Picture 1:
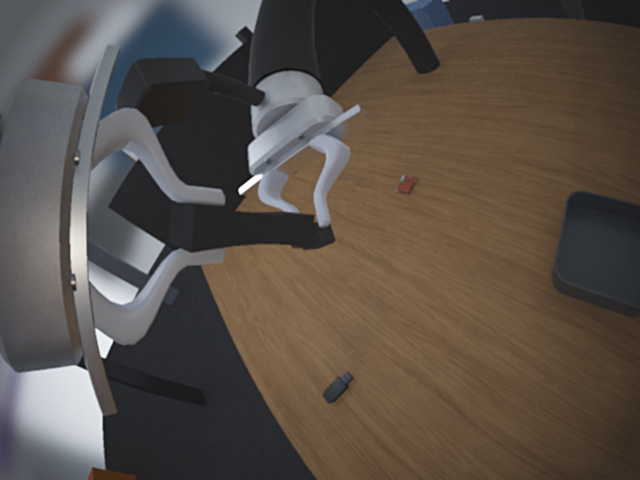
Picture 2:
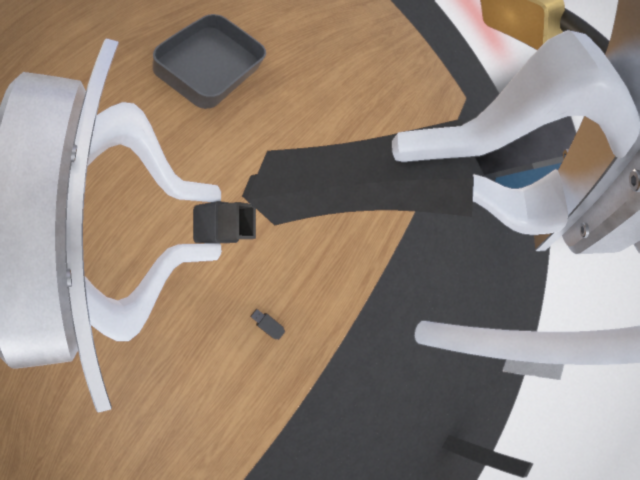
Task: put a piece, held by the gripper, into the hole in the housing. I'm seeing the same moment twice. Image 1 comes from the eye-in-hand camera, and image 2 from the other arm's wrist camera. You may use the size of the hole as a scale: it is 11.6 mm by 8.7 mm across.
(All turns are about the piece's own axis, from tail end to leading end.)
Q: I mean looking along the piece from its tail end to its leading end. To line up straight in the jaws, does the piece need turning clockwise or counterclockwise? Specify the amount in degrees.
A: 10 degrees counterclockwise

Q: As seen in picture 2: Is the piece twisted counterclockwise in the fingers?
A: No

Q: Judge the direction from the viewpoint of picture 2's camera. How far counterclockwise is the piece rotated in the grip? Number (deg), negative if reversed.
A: -10
